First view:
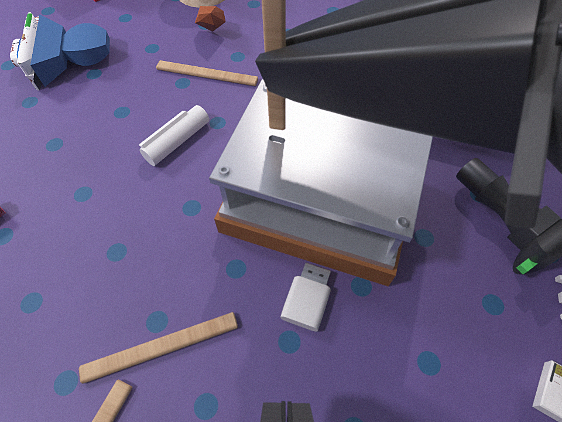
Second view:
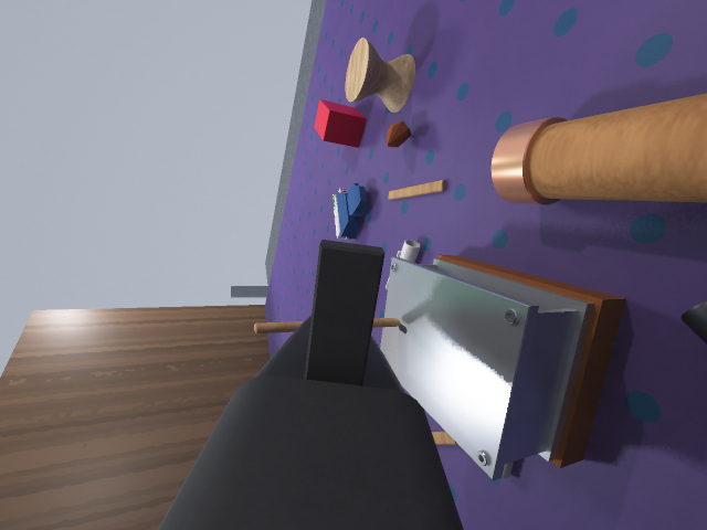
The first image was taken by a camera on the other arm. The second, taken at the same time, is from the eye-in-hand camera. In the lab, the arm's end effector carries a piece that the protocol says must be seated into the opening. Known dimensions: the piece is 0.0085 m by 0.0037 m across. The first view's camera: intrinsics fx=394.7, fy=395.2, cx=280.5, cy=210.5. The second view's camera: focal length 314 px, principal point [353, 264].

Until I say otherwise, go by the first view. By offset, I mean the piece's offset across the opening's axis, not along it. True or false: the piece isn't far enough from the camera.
False
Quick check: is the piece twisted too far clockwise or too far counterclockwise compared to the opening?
counterclockwise
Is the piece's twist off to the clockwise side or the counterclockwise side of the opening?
counterclockwise
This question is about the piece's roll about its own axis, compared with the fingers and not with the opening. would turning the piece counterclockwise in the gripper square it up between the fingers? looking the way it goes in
no
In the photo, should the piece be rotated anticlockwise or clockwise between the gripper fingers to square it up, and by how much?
It should be rotated 12° clockwise between the fingers.
